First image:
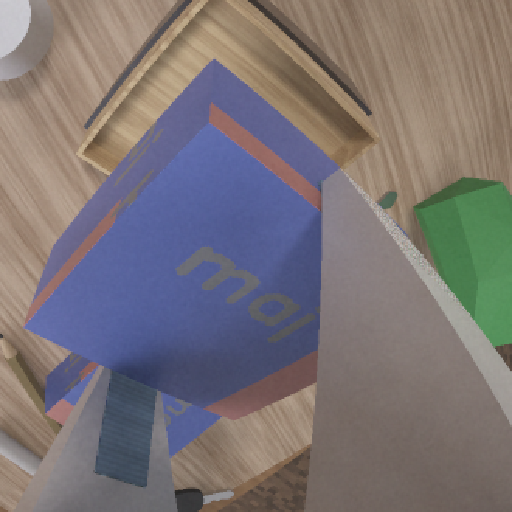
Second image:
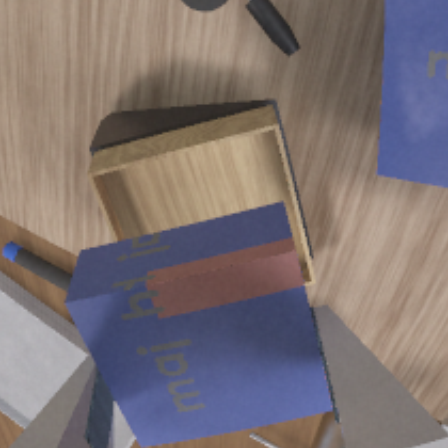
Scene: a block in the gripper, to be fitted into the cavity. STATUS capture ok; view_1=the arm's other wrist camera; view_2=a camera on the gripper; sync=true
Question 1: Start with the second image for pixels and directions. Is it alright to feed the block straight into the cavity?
Yes. It's lined up and straight, so slide it straight in.
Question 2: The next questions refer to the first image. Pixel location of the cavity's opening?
(226, 143)
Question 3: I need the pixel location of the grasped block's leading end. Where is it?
(227, 238)
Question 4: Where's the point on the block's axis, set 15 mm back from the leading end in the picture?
(227, 290)
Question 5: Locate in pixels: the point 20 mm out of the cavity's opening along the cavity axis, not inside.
(226, 182)
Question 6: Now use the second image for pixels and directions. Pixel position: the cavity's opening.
(207, 232)
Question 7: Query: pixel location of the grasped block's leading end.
(207, 307)
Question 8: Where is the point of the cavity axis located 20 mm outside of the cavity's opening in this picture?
(207, 265)
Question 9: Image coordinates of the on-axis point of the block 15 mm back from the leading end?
(208, 341)
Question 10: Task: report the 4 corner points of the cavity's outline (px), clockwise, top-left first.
(92, 176), (275, 129), (311, 281), (150, 318)
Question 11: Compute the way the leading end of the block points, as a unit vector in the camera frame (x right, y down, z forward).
[0.00, -0.42, 0.91]
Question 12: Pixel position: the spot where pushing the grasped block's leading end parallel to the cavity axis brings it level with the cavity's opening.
(206, 233)
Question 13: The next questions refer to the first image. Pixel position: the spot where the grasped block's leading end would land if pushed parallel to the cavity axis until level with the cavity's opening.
(227, 142)
